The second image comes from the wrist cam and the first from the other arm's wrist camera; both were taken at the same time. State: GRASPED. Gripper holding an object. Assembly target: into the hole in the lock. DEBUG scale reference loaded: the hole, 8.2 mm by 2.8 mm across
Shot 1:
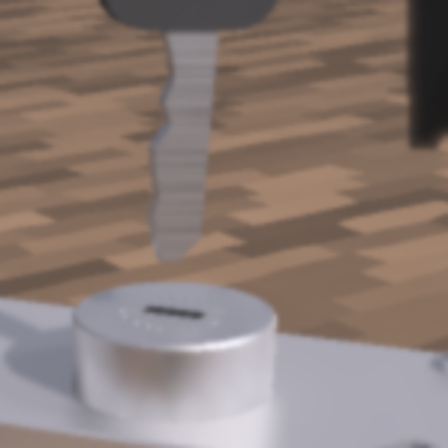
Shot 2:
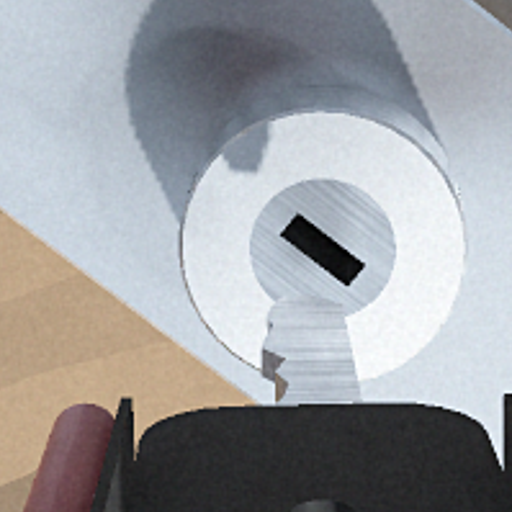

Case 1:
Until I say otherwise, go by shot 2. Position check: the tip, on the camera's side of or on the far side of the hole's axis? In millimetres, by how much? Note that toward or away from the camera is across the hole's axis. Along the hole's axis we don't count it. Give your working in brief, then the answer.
Shot 2: tip at (297, 308), hole at (322, 249)
Shot 1: tip at (167, 259), hole at (173, 312)
Let g be the gap along the axis, d the offset away from shot 2's camera, and s the offset to the right in shot 2
s ≈ -1.9 mm
In shot 2 it looks 5.3 mm out along the axis: 0.3 g + 0.95 d + 0.02 s = 5.3
In shot 1 it looks 6.9 mm out along the axis: 0.95 g - 0.31 d + 0.09 s = 6.9
Solving: g = 8.4 mm, d = 3.0 mm
=> 3.0 mm to the far side
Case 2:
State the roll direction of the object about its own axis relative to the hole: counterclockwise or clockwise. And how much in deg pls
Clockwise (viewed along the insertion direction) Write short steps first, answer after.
Across its tip, its midline runs from (284, 308) to (310, 307)
Matched to the hole, that would run from (287, 300) to (307, 315)
So it's rolled about 39° counterclockwise
=> 39° counterclockwise
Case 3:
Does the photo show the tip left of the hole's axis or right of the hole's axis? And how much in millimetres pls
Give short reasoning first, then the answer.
Tip at (297, 308), hole at (322, 249)
Gap along the axis ≈ 8.4 mm
Pushed straight in, it lands at (300, 278)
Its miss has a component of 19.8 px left
Scale that way ≈ 10.63 px/mm
Offset = 19.8 / 10.63 = 1.9 mm
=> 1.9 mm left
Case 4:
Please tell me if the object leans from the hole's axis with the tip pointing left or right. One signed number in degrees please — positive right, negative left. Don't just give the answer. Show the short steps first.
Tip at (297, 308)
30 mm back along its center line: (310, 430)
If it were straight, that would be at (282, 448)
The difference has a component of 26.7 px right
At about 13.96 px/mm, that's 26.7 / 13.96 = 1.9 mm
Its rear end leans asin(1.9 / 30) = 4° that way, so its tip points left
=> -4
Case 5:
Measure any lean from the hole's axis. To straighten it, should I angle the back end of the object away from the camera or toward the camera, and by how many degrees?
Away from the camera, 3 degrees
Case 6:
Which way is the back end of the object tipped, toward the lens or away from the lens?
Toward the lens
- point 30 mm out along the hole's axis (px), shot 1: (180, 89)
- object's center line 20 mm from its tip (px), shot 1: (179, 105)
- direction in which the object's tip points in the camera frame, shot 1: [-0.03, 0.93, 0.36]
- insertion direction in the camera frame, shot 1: [0.02, 0.91, 0.41]
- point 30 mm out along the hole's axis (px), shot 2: (314, 368)
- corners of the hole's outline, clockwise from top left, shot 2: (297, 212), (366, 265), (347, 287), (279, 234)
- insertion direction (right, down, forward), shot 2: [0.04, -0.16, 0.99]
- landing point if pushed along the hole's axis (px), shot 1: (165, 320)
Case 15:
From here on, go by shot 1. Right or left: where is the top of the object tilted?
right
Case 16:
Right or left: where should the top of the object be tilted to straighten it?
left
